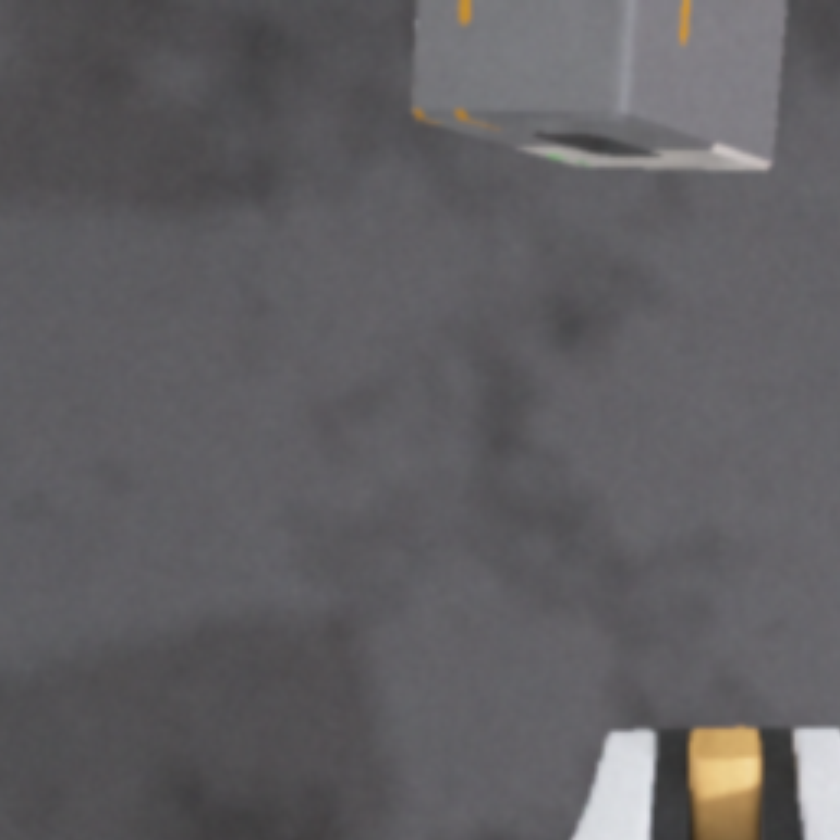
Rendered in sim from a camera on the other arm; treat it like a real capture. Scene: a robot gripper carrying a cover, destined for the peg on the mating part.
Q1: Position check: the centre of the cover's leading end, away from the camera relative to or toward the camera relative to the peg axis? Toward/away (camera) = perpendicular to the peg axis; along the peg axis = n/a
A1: Toward
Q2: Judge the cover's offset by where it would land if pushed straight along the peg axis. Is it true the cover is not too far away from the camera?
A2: Yes
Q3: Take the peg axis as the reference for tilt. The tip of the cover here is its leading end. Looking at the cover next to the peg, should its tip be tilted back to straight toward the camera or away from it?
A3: Its tip should be tilted back away from the camera.
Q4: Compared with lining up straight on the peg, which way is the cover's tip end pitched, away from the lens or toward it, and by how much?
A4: Toward the lens, 6°
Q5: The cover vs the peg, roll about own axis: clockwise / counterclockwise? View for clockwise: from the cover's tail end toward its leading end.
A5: Clockwise
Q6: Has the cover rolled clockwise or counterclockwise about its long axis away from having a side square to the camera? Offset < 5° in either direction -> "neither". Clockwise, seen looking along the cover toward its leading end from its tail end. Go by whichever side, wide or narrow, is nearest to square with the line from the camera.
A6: Clockwise
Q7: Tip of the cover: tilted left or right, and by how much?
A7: Left by 6°
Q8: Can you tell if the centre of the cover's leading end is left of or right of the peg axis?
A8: Left
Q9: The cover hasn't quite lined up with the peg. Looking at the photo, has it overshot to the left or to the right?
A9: It has overshot to the left.
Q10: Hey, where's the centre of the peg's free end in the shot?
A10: x=724, y=743
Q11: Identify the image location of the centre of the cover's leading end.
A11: x=597, y=145
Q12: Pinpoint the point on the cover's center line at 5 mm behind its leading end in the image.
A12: x=606, y=25
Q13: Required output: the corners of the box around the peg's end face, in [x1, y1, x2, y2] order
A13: [689, 728, 759, 759]
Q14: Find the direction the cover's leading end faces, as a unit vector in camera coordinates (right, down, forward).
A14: [-0.09, 0.98, 0.19]
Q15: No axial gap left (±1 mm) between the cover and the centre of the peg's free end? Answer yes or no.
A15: No
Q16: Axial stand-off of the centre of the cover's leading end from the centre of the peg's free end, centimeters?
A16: 2.8 cm
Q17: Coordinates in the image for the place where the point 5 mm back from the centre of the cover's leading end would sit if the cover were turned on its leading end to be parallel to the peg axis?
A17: x=594, y=23
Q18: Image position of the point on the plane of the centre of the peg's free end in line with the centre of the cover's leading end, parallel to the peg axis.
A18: x=616, y=759
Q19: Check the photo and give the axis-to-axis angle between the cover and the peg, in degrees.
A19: 8°
